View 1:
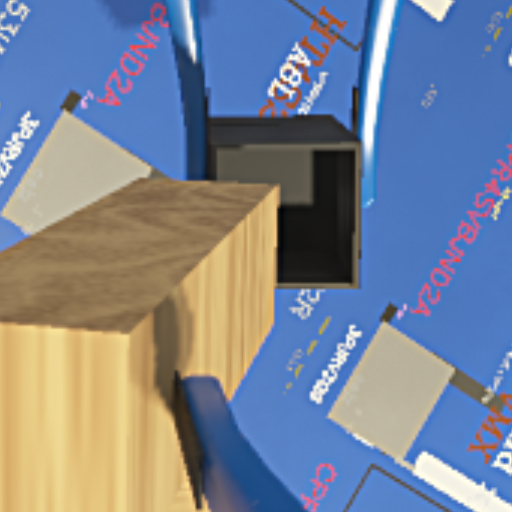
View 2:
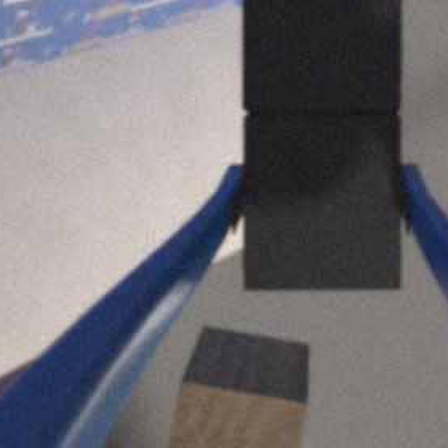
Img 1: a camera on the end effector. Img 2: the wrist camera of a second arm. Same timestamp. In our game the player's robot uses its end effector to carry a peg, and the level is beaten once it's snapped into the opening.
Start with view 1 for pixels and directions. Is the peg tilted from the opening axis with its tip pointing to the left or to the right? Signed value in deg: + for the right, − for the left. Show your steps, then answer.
Tip at [206, 250]
50 mm back along its center line: [144, 310]
If it were straight, that would be at [206, 315]
The difference has a component of 62.2 px to the left
At about 6.51 px/mm, that's 62.2 / 6.51 = 9.6 mm
Its tail end leans asin(9.6 / 50) = 11° that way, so its tip points to the right
Answer: 11

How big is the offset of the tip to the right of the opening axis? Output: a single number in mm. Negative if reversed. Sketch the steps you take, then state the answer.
Tip at [206, 250], opening at [285, 216]
Gap along the axis ≈ 23.4 mm
Pushed straight in, it lands at [205, 228]
Its miss has a component of 79.2 px to the left
Scale that way ≈ 4.75 px/mm
Offset = 79.2 / 4.75 = 16.7 mm
Answer: -16.7

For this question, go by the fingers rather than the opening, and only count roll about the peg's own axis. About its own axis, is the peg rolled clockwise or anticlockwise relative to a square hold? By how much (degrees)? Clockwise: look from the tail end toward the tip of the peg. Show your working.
Across its tip, its midline runs from [138, 245] to [276, 255]
Square in the fingers, that would run from [138, 246] to [276, 255]
So it's rolled about 0°
Answer: 0°

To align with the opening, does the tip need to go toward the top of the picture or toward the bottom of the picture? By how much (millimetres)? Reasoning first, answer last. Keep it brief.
Tip at [206, 250], opening at [285, 216]
Gap along the axis ≈ 23.4 mm
Pushed straight in, it lands at [205, 228]
Its miss has a component of 12.8 px toward the bottom of the picture
Scale that way ≈ 4.64 px/mm
Offset = 12.8 / 4.64 = 2.8 mm
Answer: up, 2.8 mm
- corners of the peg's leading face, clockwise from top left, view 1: [139, 177], [278, 184], [273, 323], [137, 312]
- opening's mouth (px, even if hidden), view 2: [323, 264]
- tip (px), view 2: [251, 361]
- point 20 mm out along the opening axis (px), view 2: [323, 351]
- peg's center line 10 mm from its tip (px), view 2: [242, 403]
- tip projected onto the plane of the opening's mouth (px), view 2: [250, 260]
